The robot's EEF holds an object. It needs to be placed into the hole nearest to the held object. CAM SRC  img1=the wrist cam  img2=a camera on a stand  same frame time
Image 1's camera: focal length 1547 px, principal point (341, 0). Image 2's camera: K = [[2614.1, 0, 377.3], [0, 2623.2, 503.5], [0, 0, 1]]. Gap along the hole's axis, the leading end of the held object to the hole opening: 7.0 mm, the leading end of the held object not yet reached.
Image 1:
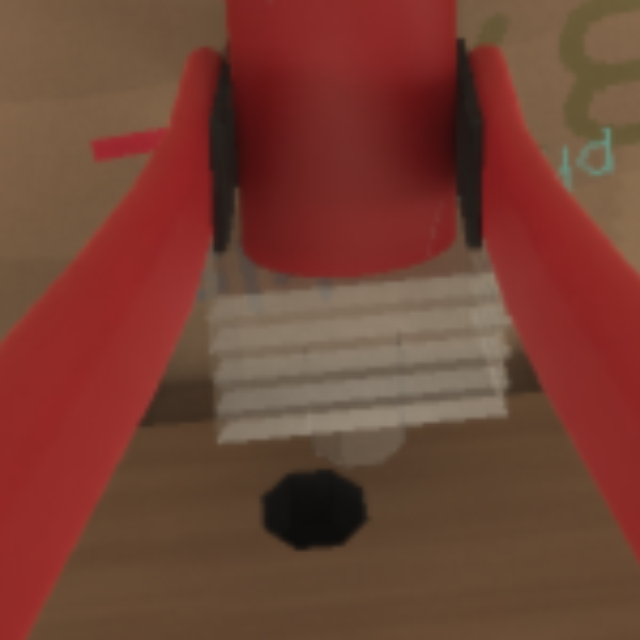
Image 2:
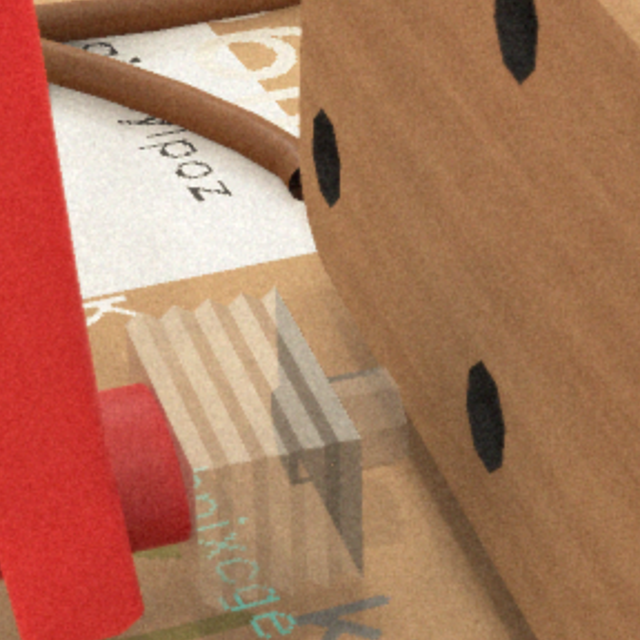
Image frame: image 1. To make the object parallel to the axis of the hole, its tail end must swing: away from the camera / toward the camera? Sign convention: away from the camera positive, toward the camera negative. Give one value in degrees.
-3
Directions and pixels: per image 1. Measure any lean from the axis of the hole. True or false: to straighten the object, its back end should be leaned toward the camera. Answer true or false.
true
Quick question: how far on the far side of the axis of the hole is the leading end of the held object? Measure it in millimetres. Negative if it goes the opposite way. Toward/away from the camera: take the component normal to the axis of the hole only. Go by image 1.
2
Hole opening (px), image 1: (314, 508)
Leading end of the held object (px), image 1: (356, 435)
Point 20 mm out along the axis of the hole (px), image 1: (308, 332)
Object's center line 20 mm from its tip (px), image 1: (350, 244)
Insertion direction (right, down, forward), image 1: [0.02, 0.89, 0.46]
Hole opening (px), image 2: (485, 417)
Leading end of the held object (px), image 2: (393, 414)
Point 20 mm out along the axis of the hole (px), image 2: (261, 451)
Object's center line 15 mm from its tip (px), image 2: (226, 448)
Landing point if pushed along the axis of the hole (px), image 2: (468, 403)
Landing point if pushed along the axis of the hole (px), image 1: (357, 494)
